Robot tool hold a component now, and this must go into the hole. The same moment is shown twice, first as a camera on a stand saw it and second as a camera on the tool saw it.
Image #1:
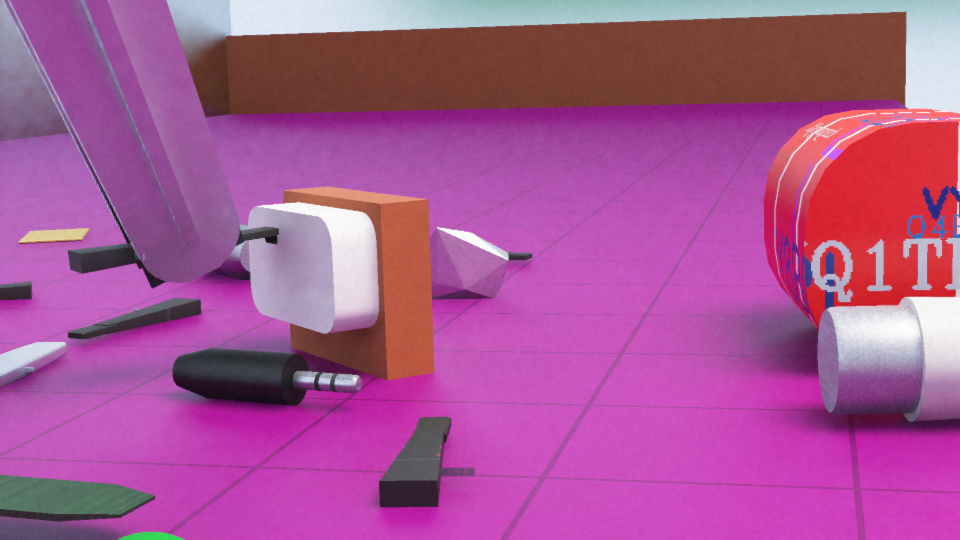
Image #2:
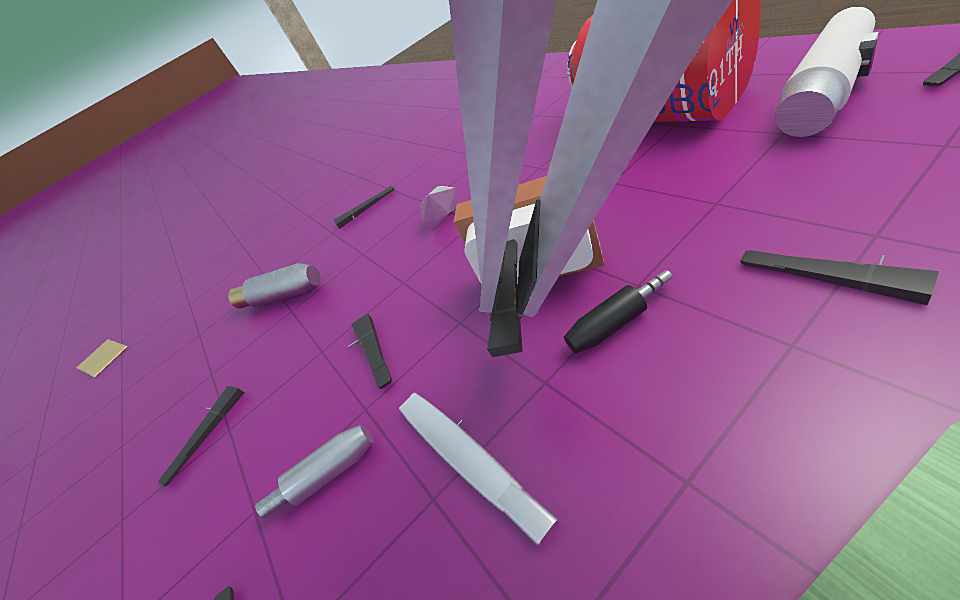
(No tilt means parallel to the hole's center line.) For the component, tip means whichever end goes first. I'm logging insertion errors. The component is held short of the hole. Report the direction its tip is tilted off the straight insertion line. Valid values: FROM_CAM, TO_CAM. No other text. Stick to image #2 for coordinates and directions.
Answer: TO_CAM

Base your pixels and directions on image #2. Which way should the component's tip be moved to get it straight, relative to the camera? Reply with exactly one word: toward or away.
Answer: away

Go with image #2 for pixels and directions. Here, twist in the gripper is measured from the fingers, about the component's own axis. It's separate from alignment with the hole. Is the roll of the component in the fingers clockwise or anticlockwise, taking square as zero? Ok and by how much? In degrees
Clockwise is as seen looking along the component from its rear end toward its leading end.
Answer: 27° anticlockwise

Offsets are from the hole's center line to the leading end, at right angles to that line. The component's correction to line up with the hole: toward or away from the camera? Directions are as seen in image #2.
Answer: Away

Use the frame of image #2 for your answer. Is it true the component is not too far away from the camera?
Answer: Yes

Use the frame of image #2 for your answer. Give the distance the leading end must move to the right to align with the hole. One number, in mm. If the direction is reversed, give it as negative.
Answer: -3.0
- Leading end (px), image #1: [274, 230]
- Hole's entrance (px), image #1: [271, 238]
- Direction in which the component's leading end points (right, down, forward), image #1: [0.85, -0.16, 0.51]
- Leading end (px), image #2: [508, 242]
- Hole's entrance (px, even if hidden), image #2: [499, 248]
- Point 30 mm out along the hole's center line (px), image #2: [495, 313]
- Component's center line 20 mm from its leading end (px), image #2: [507, 286]
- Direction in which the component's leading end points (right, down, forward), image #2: [0.07, -0.75, 0.66]
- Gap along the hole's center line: 0.9 mm
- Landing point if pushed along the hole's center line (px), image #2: [508, 240]
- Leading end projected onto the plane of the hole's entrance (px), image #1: [278, 230]
